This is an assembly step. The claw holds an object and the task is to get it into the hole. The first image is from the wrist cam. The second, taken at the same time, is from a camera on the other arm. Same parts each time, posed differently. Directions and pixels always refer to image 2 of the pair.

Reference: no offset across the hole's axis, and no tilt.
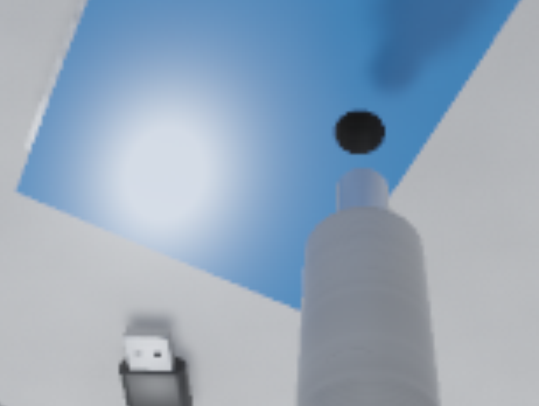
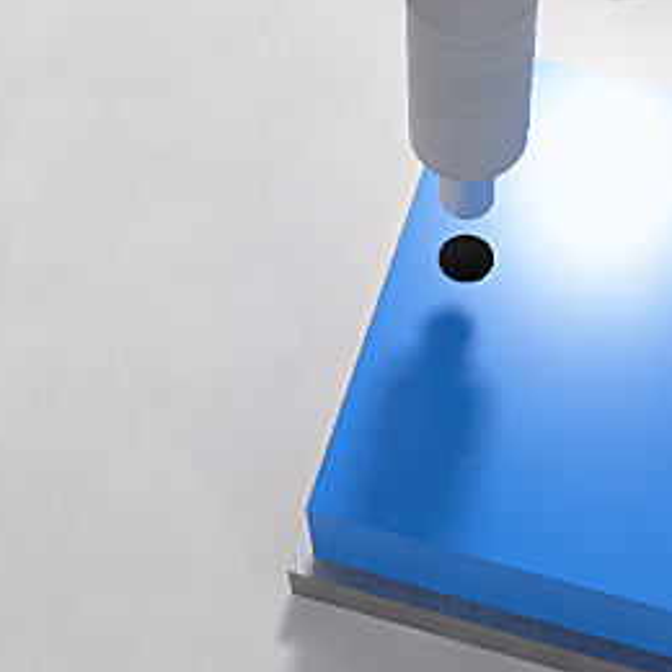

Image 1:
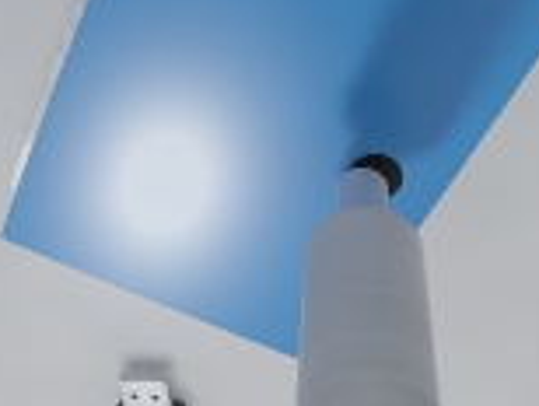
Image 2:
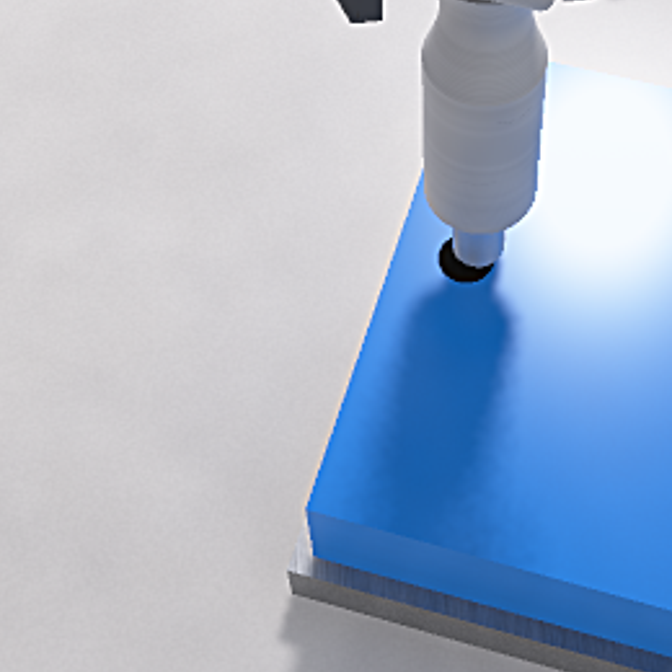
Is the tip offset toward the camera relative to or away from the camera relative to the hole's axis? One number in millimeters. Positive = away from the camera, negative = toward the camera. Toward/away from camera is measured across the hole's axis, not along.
+1
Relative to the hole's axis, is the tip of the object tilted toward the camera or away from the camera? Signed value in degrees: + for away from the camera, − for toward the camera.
0

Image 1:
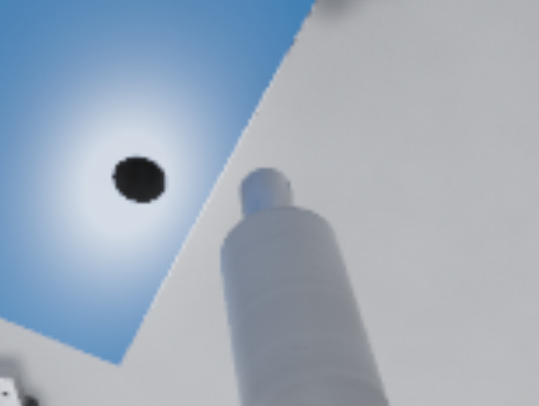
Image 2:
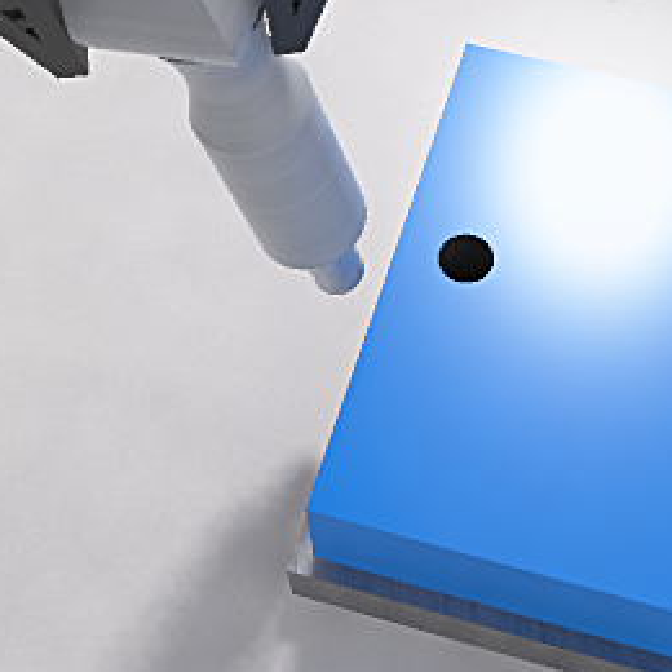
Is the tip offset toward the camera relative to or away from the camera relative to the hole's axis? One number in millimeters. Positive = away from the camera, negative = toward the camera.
-3
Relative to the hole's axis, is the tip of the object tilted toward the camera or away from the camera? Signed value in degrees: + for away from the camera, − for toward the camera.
+2

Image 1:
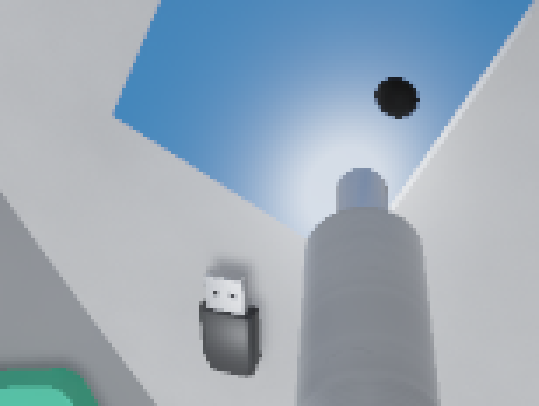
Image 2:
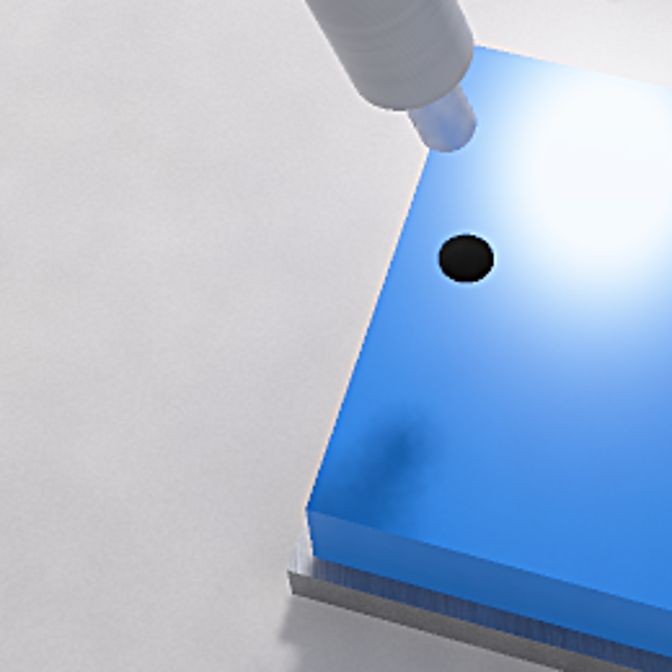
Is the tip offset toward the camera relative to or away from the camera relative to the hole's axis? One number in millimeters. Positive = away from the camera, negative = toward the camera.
-3
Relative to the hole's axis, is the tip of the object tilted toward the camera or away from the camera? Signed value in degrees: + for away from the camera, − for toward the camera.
+1

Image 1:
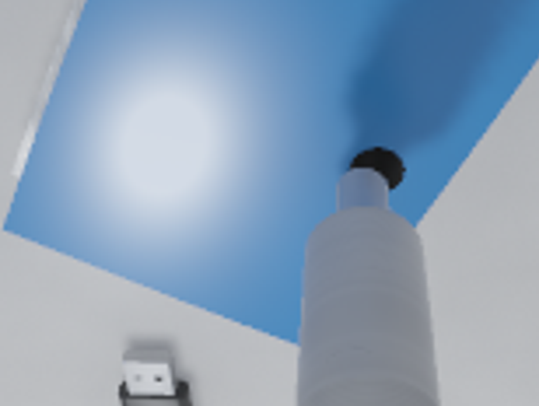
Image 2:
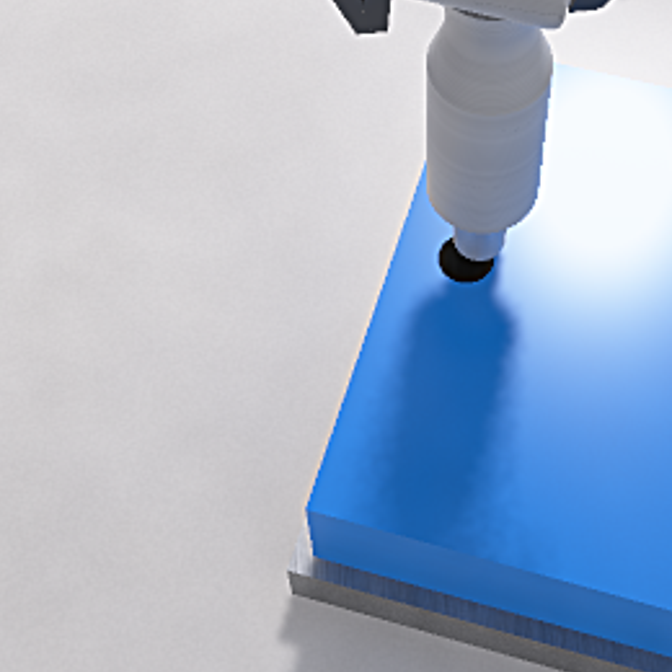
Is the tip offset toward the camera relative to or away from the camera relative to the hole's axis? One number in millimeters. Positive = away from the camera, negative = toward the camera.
+2
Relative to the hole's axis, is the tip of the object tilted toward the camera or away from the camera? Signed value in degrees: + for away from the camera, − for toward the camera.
+3
